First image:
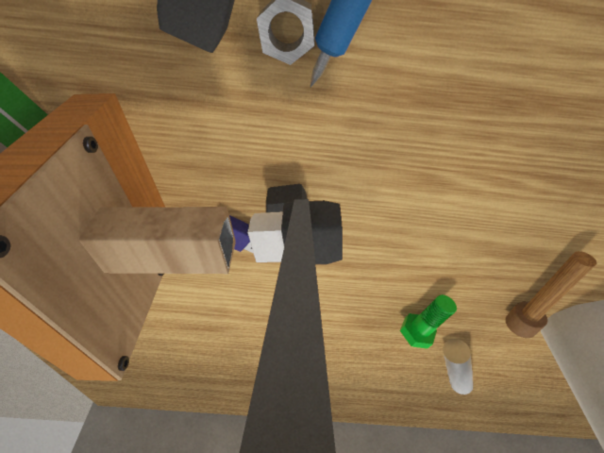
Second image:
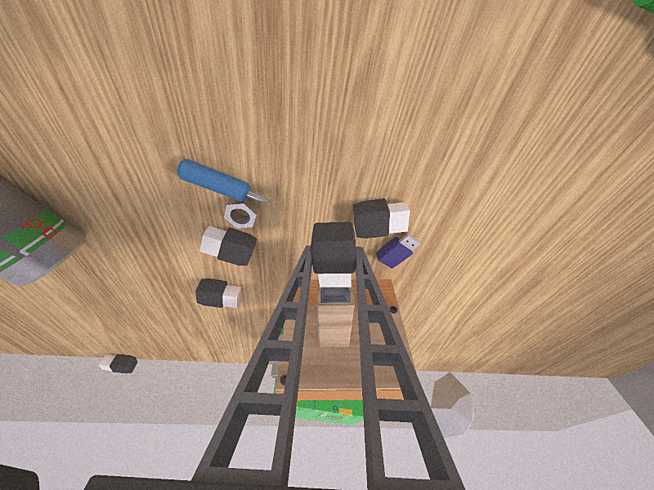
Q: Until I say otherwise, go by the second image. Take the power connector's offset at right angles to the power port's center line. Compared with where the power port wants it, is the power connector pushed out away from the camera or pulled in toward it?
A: Pushed out

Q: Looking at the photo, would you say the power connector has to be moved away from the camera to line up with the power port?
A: No

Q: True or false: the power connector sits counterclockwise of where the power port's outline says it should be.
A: False.

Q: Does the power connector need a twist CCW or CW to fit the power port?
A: It needs a 3° twist CCW.

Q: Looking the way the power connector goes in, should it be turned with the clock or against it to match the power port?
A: Against it

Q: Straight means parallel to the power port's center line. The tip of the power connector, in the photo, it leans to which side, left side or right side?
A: right

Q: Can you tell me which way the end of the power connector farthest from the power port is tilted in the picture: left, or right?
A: Left
